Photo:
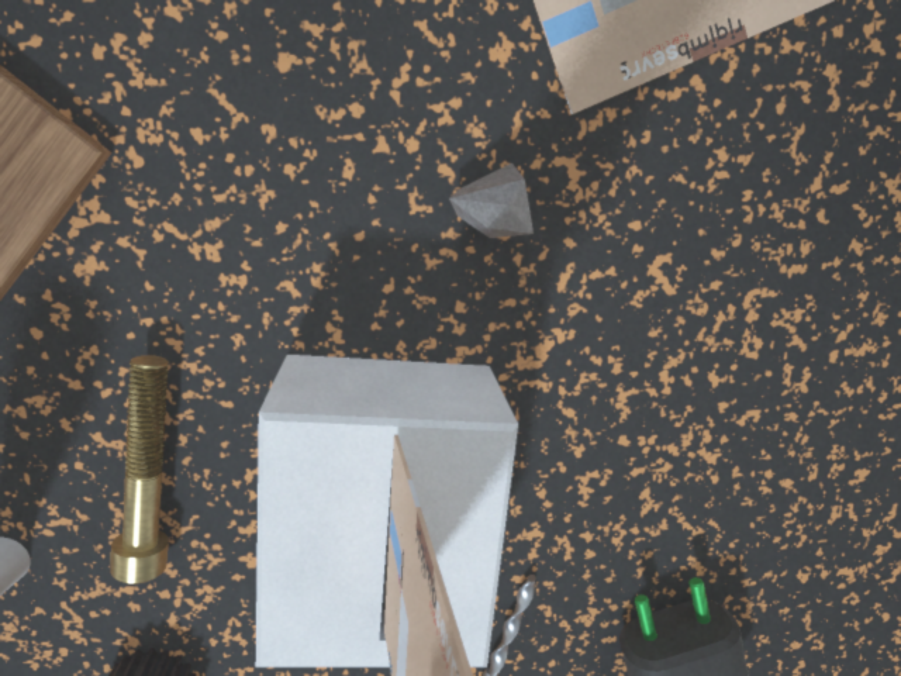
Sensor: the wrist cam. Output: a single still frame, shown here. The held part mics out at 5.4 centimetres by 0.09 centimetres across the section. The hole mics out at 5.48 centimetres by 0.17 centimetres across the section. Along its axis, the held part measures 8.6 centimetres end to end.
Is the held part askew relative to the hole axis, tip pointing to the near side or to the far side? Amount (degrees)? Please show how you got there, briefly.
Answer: If it were straight, the held part would be seen about 33° from end-on
It's seen about 34° from end-on
Its rear end leans 34 - 33 = 1° to the far side, so its tip points to the near side
Answer: near side, 1 deg

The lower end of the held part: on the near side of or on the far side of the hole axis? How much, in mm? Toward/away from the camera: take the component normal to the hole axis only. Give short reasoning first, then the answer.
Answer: Tip at [390, 537], hole at [389, 547]
Gap along the axis ≈ 2.2 mm
Pushed straight in, it lands at [390, 531]
Its miss has a component of 16.2 px to the near side
Scale that way ≈ 3.57 px/mm
Offset = 16.2 / 3.57 = 4.5 mm
Answer: near side, 4.5 mm

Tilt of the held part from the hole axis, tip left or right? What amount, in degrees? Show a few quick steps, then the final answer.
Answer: Tip at [390, 537]
30 mm back along its center line: [409, 624]
If it were straight, that would be at [392, 624]
The difference has a component of 17.0 px right
At about 5.12 px/mm, that's 17.0 / 5.12 = 3.3 mm
Its rear end leans asin(3.3 / 30) = 6° that way, so its tip points left
Answer: left, 6 deg

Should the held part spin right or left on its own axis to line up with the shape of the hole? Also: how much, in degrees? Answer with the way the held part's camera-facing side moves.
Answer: right, 1 deg

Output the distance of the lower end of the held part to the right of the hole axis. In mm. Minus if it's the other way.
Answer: 0.3
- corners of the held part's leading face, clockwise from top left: [393, 439], [397, 439], [388, 626], [384, 626]
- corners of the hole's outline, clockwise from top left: [393, 448], [400, 448], [385, 638], [379, 638]
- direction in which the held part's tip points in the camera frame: [-0.21, -0.28, 0.94]
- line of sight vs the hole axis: 34 deg
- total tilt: 6 deg
